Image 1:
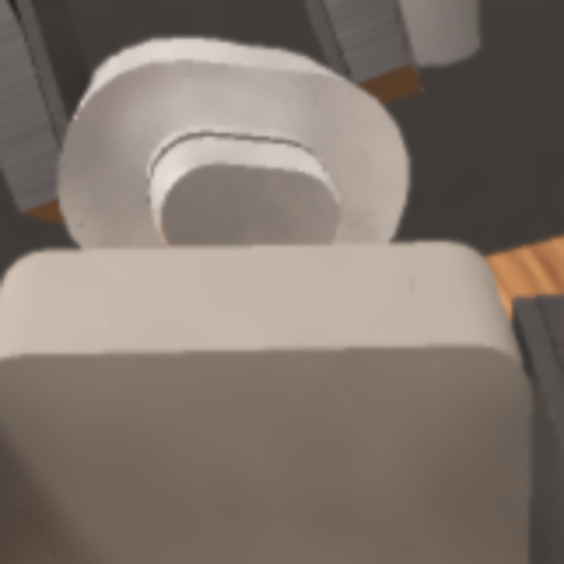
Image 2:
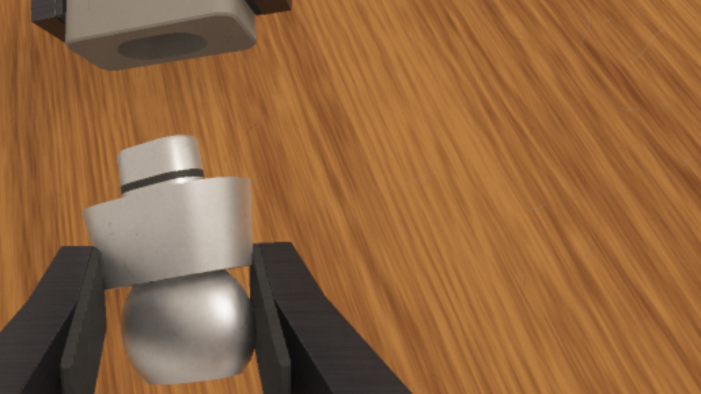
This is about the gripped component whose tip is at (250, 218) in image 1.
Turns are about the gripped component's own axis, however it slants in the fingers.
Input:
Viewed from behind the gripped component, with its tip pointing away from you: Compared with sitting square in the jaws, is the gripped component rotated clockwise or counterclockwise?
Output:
counterclockwise
